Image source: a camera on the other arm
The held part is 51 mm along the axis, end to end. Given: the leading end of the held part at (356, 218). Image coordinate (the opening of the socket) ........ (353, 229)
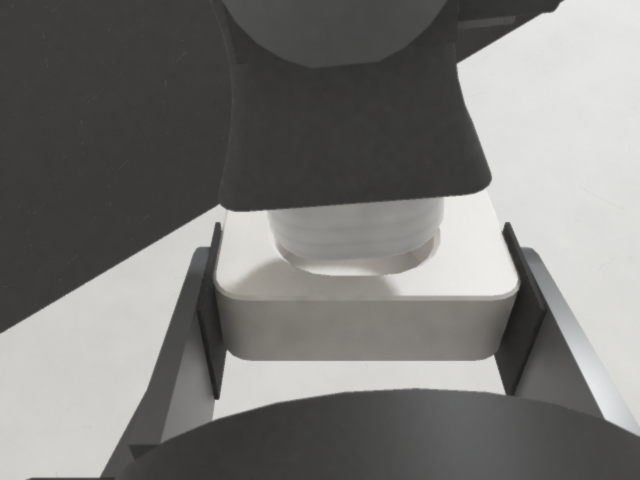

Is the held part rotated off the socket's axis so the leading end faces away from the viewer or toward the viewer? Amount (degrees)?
Away, 1°
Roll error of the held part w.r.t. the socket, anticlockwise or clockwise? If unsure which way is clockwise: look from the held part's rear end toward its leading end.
Clockwise
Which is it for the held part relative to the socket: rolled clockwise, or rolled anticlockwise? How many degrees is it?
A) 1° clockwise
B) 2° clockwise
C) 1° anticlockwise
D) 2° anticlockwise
B
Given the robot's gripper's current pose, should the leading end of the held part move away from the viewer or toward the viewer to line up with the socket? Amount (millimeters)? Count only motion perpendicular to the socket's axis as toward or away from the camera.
Away, 8.3 mm
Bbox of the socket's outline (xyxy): [274, 194, 434, 271]
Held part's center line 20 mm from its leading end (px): (345, 102)
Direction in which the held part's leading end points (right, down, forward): [0.12, 0.75, 0.66]
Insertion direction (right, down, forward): [0.00, 0.76, 0.65]
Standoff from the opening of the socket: 9.3 mm
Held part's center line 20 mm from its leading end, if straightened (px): (363, 100)
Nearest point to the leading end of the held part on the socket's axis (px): (356, 187)
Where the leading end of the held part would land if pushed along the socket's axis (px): (353, 261)
